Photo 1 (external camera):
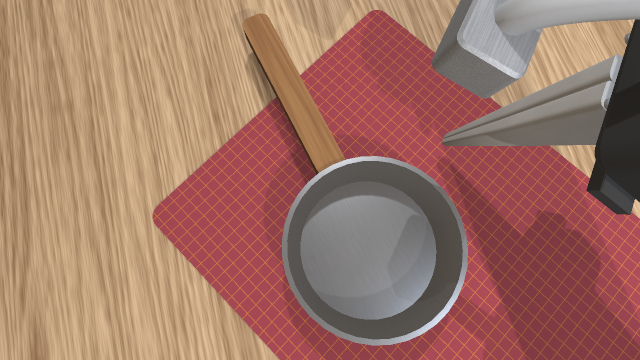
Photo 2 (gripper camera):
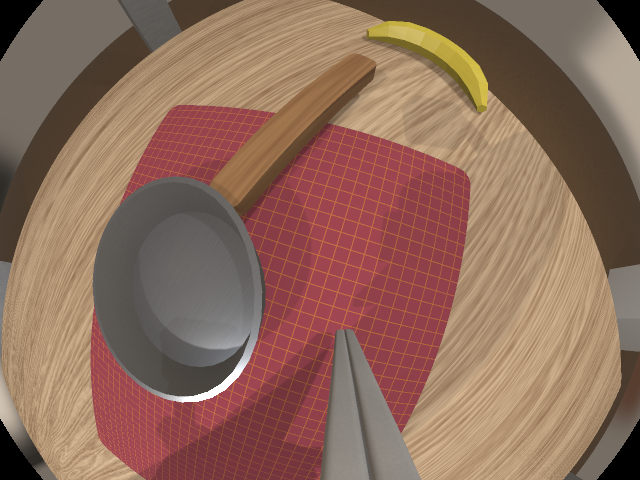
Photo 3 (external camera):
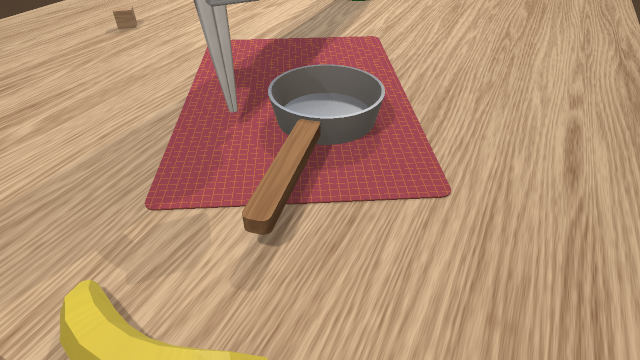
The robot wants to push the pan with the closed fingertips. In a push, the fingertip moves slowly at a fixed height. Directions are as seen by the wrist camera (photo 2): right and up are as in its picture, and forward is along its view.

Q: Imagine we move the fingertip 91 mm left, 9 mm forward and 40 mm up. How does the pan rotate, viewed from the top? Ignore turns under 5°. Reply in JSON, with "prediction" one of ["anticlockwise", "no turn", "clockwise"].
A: {"prediction": "anticlockwise"}

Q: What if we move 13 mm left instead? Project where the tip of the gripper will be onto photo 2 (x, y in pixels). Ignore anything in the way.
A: [317, 332]

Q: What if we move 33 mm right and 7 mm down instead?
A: [405, 340]

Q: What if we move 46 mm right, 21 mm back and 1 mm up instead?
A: [448, 338]
